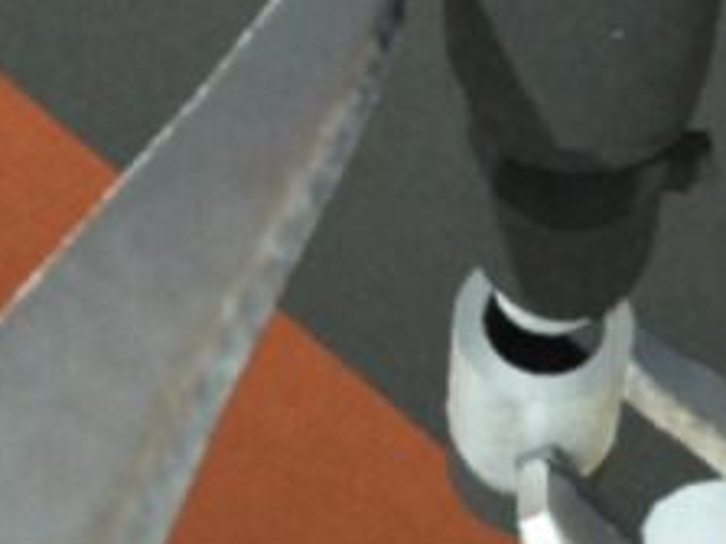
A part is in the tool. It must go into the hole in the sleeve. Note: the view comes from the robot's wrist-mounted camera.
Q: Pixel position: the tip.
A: (548, 288)
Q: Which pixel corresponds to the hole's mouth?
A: (544, 319)
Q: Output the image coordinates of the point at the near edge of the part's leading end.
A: (543, 332)
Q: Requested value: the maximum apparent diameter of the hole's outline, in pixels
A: 116
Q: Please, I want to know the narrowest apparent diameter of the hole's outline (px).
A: 101
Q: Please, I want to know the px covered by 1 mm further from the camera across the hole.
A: 8.6
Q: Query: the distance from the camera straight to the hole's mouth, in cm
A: 12.8 cm
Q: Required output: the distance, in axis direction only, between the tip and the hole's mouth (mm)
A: 3.0
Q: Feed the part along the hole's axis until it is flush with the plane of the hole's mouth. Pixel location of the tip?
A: (546, 307)
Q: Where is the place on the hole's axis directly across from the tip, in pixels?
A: (546, 300)
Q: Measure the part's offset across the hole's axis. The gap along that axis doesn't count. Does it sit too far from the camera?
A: Yes.
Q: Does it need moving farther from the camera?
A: No.
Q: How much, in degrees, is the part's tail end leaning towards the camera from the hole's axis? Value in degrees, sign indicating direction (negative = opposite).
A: 0
